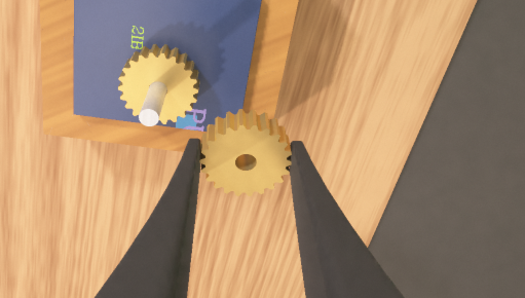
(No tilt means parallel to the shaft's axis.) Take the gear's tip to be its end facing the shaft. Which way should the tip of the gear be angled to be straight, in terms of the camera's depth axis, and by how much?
Away from the camera, 5°
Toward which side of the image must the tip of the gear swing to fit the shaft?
Right
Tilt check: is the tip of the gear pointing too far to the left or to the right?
left
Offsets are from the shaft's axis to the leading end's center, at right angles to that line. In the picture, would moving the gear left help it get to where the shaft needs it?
Yes
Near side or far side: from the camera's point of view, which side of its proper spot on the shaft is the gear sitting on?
Far side
